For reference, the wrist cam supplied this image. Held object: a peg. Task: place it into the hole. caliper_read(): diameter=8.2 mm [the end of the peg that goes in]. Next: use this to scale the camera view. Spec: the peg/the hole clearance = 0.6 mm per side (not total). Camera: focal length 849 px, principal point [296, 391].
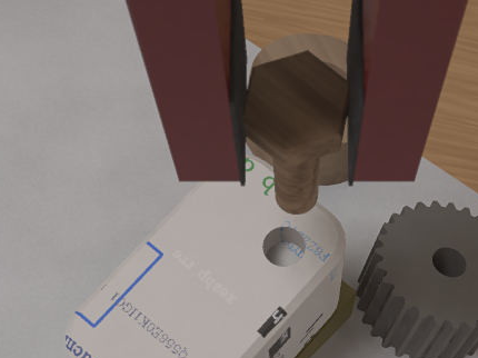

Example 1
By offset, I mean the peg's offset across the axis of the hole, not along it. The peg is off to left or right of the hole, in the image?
Right
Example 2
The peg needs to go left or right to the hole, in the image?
Left
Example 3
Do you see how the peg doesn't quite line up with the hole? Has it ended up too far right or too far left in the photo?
It's ended up too far right.
